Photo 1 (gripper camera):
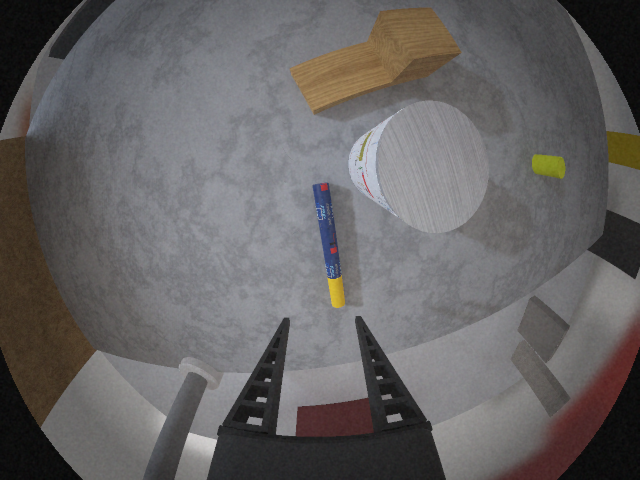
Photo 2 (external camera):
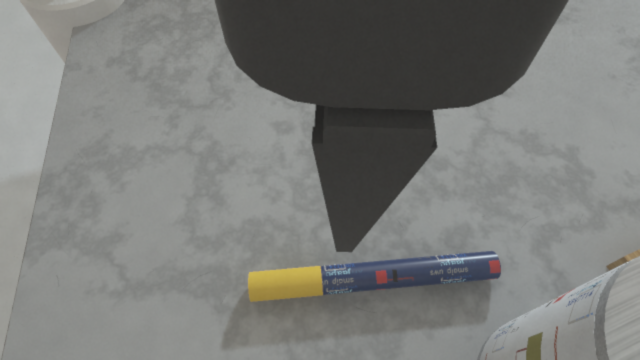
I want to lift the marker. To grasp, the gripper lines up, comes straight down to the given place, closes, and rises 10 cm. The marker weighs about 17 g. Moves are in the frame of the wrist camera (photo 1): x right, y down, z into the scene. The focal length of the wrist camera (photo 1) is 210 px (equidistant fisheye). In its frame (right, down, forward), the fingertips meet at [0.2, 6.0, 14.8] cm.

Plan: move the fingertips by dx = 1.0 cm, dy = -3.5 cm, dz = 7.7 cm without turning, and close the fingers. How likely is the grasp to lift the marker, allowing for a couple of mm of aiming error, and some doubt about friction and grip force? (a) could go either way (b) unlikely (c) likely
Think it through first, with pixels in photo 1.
Open fingertips: [307, 263] and [353, 262]
Their height above the table: 0.8 cm
Way in: clear.
The fingers overlap it by 0.8 cm from their tips.
Width at the pads: 1.5 cm
Once gripped, the pads press on it about 5° from head-on.
Weight: about 17 g
Center of mass: [330, 251], 1.4 cm horizontally from the middle of where it's gripped
The pads can hold that.
Answer: c

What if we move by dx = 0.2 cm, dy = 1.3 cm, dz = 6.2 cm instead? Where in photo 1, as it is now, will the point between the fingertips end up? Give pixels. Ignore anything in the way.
[323, 309]

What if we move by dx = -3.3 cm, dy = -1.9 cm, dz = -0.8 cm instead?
[275, 297]

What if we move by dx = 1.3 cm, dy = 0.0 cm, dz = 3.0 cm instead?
[336, 307]

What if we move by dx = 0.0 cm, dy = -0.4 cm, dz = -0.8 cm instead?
[322, 320]

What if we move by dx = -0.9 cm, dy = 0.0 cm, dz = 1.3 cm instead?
[310, 314]

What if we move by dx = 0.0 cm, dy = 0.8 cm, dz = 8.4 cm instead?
[321, 299]

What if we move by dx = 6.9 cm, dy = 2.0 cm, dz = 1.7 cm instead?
[399, 329]
